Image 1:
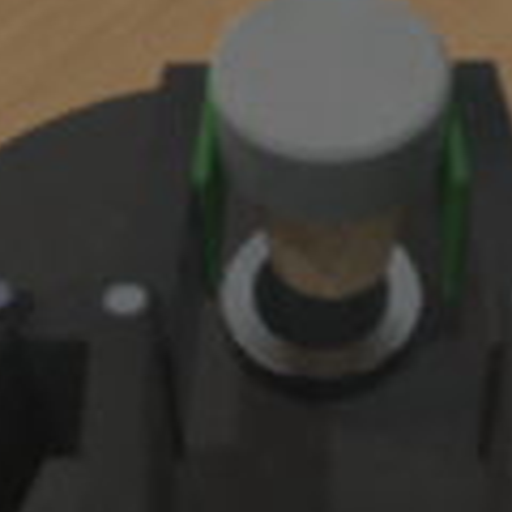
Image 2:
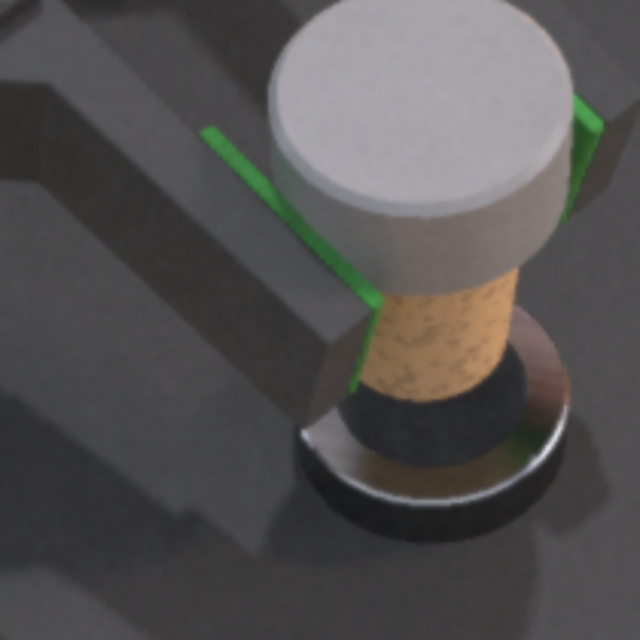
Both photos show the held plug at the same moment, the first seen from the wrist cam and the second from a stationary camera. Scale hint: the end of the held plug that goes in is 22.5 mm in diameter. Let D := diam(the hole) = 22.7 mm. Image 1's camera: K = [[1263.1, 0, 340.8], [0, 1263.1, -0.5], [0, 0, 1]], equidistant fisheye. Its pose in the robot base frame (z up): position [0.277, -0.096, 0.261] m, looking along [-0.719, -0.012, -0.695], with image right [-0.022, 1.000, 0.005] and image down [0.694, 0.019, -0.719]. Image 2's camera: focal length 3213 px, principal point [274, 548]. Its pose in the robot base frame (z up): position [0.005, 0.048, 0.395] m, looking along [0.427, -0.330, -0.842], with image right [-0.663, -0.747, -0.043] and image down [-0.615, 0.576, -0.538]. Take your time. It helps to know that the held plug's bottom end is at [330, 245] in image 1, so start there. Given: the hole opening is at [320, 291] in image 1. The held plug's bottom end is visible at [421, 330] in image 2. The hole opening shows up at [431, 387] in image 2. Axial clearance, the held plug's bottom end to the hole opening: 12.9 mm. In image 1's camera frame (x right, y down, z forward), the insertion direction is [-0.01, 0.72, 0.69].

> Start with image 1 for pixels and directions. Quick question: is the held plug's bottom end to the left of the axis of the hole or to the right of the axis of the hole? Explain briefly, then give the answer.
Tip at [330, 245], hole at [320, 291]
Gap along the axis ≈ 12.9 mm
Pushed straight in, it lands at [330, 290]
Its miss has a component of 9.8 px to the right
Scale that way ≈ 6.15 px/mm
Offset = 9.8 / 6.15 = 1.6 mm
Final answer: Right

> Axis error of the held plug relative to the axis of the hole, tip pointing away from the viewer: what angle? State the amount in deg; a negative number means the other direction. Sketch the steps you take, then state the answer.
If it were straight, the held plug would be seen about 35° from end-on
It's seen about 35° from end-on
Its top leans 35 - 35 = 0°
Final answer: 0

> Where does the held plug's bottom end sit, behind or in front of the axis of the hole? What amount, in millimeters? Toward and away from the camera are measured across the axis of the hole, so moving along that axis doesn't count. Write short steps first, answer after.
Image 1: tip at [330, 245], hole at [320, 291]
Image 2: tip at [421, 330], hole at [431, 387]
Let g be the gap along the axis, d the offset away from image 1's camera, and s the offset to the right in image 1
s ≈ 1.6 mm
In image 1 it looks 7.1 mm out along the axis: 0.54 g + 0.84 d - 0.01 s = 7.1
In image 2 it looks 6.5 mm out along the axis: 0.58 g - 0.58 d - 0.58 s = 6.5
Solving: g = 13.0 mm, d = 0.1 mm
Final answer: Behind, 0.1 mm
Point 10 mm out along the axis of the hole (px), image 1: [320, 256]
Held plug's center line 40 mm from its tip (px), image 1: [330, 69]
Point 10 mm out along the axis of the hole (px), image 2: [430, 337]
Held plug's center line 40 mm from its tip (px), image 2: [420, 99]
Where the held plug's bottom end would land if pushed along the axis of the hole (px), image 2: [422, 396]

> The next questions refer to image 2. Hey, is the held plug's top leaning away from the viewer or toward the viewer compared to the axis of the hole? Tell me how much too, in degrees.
0°
